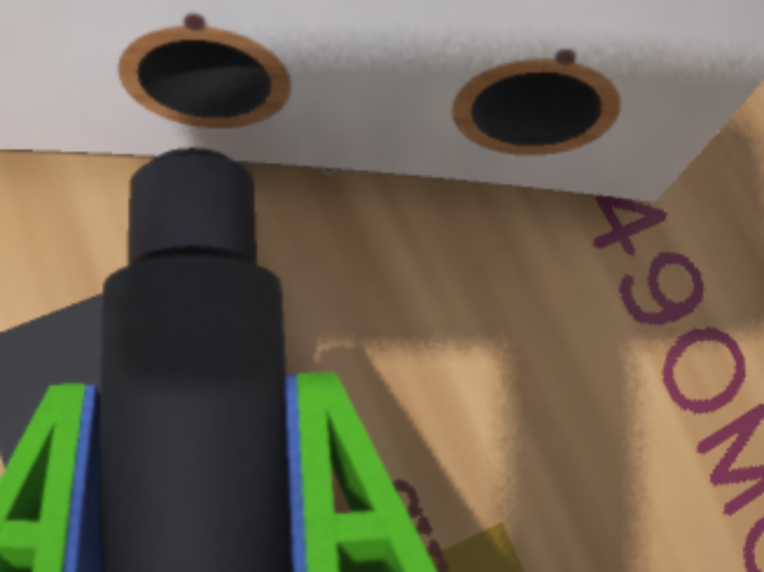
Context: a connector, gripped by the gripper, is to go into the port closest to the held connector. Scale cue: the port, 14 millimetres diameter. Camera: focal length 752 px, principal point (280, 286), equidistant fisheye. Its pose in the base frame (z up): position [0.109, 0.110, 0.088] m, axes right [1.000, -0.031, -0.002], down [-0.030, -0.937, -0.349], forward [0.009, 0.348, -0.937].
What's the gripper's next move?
Swing the connector's back end 7.7° left, pivoting on its tip. Move the connector 8.4 mm toward the camera. Then push it straight in.

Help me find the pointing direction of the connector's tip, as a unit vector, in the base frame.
[-0.02, 1.00, 0.00]

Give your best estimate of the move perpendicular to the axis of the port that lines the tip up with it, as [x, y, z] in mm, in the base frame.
[1.3, -0.2, 8.3]

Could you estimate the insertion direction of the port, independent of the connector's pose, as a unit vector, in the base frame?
[0.12, 0.99, 0.00]

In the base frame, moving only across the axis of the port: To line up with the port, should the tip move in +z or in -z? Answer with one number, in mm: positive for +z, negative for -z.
8.3

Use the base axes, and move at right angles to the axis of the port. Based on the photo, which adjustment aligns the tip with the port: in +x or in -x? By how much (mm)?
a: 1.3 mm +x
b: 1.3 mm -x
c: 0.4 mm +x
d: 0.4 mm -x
a
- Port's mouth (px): (203, 81)
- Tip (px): (191, 169)
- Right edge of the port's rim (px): (270, 92)
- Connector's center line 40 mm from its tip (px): (198, 550)
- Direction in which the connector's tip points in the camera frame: [-0.05, -0.94, 0.34]
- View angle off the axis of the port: 54.9°

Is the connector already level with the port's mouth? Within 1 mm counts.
No
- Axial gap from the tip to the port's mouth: 6.0 mm
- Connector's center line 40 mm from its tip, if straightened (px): (141, 547)
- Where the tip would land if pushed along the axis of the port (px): (199, 123)
